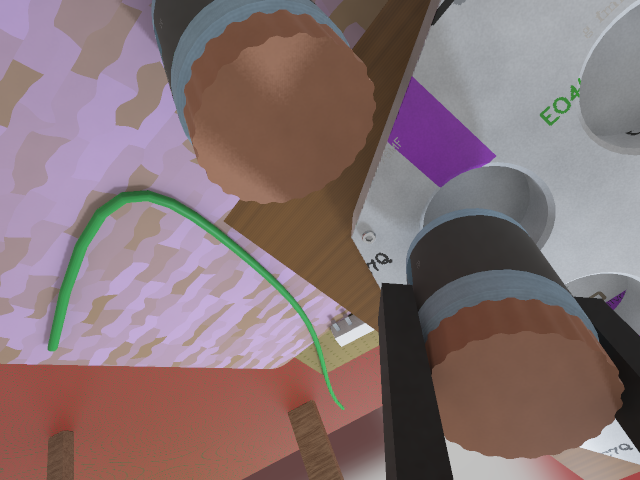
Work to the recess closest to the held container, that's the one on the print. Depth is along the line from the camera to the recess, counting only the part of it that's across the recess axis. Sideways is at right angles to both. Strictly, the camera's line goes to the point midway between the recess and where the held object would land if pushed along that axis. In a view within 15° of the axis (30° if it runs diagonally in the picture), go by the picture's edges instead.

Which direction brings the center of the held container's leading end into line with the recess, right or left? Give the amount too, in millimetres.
12.5 mm right
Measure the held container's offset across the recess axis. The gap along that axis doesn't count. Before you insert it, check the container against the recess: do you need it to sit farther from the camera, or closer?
Closer
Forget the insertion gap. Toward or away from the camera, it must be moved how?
Toward the camera
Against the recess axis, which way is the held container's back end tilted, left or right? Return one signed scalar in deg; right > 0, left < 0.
-2
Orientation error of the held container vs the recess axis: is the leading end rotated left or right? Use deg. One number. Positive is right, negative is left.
2
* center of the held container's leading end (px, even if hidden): [466, 261]
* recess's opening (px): [485, 225]
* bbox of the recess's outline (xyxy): [424, 167, 550, 275]
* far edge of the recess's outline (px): [507, 269]
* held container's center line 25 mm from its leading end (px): [480, 299]
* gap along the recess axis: 12.5 mm
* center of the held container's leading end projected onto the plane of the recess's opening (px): [459, 245]
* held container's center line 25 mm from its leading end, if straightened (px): [483, 299]
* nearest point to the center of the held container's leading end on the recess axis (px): [494, 239]
